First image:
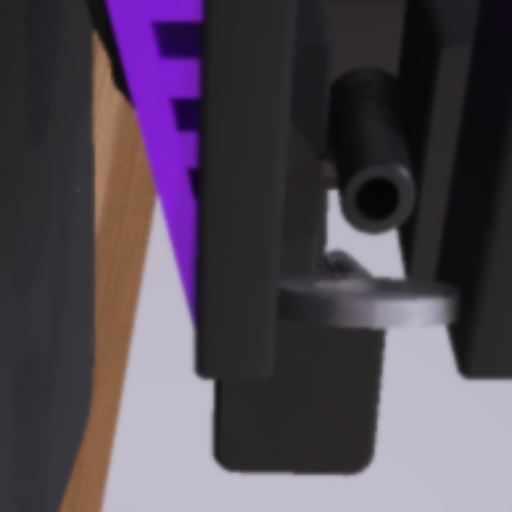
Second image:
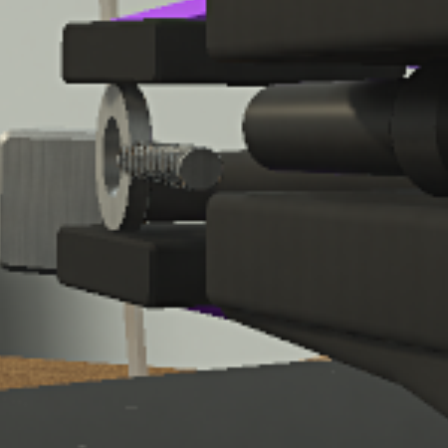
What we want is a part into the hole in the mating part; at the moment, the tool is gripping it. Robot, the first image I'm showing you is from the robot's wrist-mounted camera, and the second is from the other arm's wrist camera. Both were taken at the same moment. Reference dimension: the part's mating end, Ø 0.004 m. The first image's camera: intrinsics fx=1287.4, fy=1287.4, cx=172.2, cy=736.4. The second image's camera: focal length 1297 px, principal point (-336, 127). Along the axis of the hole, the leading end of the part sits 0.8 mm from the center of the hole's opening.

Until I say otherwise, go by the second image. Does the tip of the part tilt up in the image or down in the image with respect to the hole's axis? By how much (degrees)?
1° down
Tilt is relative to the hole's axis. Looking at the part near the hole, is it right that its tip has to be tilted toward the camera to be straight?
No
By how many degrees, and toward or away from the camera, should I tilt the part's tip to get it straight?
20 degrees, away from the camera.
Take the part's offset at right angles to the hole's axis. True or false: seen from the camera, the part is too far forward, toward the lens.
True
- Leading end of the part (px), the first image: (335, 269)
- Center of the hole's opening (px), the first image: (377, 199)
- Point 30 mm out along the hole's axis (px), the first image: (401, 347)
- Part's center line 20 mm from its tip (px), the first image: (355, 290)
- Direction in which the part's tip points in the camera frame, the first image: [0.03, -0.43, 0.90]
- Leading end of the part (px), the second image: (201, 169)
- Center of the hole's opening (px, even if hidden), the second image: (276, 127)
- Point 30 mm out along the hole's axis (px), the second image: (85, 127)
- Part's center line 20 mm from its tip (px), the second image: (141, 160)
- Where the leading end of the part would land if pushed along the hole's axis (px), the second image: (206, 169)
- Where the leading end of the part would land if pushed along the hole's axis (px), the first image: (335, 265)
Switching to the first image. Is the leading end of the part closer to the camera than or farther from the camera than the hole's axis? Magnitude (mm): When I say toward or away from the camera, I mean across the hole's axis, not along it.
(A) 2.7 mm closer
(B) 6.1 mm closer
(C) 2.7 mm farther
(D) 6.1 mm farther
D
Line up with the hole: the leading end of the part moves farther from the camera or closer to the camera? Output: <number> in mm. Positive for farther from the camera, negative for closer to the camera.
-6.1
